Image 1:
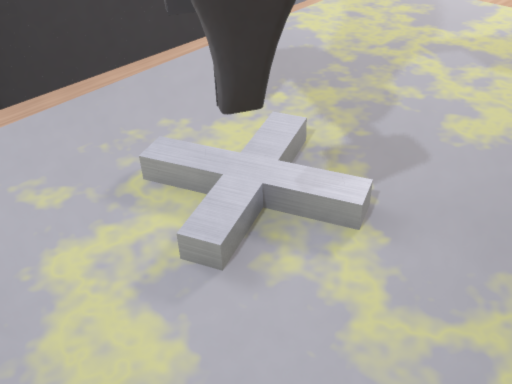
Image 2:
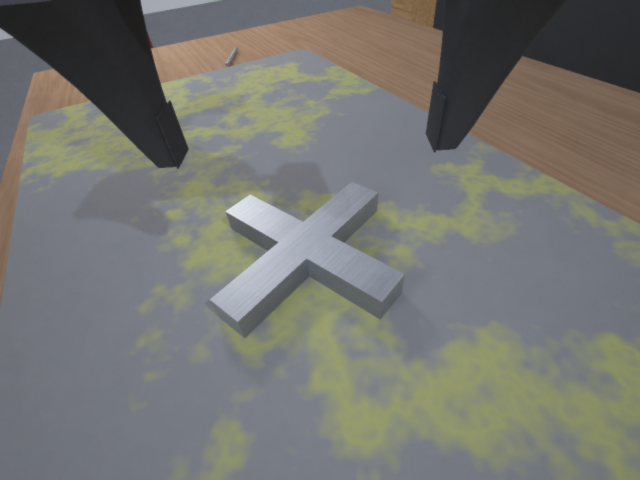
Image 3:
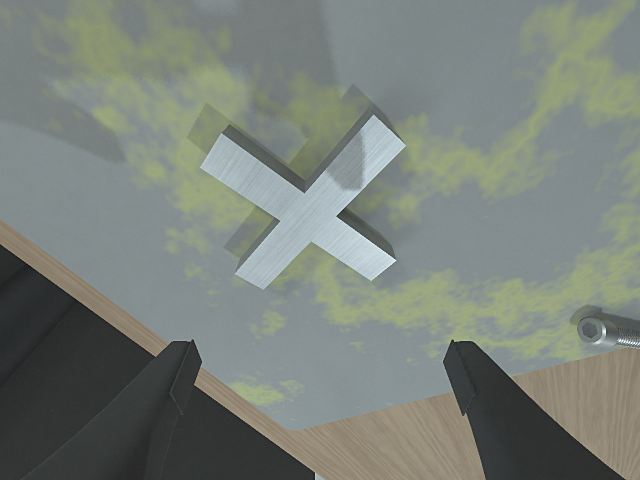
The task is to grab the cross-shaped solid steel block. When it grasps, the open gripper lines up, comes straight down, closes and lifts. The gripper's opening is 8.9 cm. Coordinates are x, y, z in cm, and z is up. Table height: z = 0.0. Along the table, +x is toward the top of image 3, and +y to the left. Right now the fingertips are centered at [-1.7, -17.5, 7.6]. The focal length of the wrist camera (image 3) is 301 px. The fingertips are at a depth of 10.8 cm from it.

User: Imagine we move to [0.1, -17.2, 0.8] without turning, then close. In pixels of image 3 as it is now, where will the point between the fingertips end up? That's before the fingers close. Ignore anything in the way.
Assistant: [315, 211]

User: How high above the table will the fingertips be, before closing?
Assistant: 0.8 cm

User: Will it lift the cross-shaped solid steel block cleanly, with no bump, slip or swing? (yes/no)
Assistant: yes
